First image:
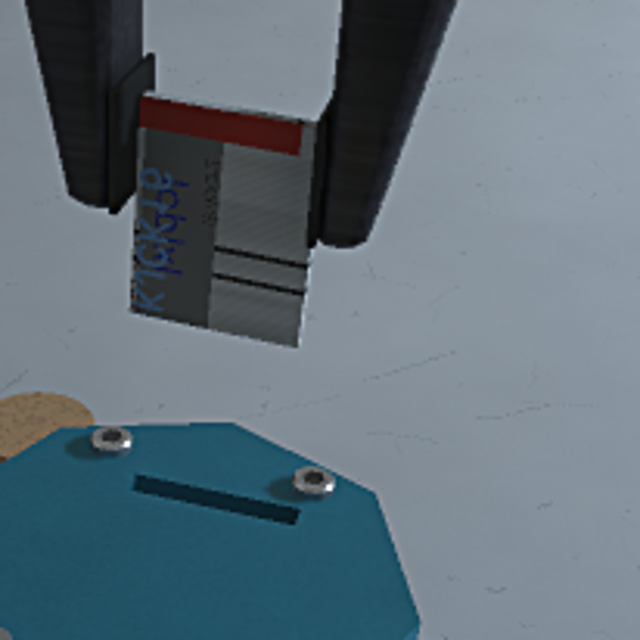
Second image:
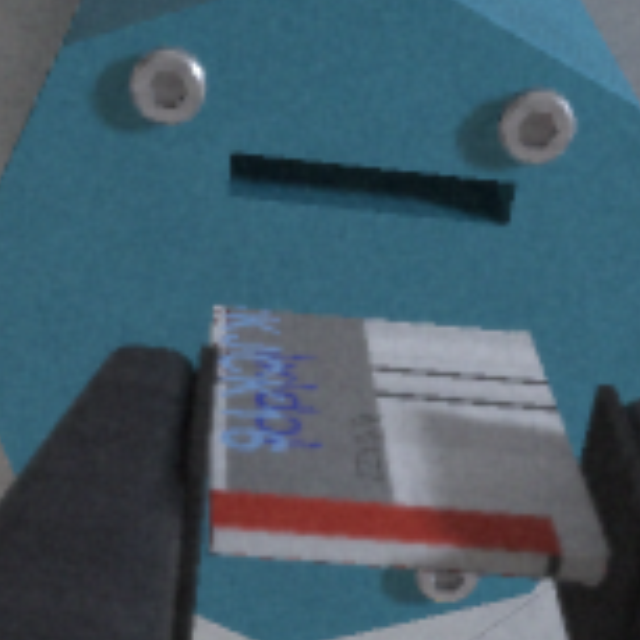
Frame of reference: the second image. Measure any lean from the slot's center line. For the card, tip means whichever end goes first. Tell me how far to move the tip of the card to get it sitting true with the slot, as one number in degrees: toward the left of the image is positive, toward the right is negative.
-2°

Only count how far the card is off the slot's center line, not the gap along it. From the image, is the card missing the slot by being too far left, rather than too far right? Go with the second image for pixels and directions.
Yes

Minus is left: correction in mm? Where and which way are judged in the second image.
1 mm

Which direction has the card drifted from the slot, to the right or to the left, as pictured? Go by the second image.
It has drifted to the left.
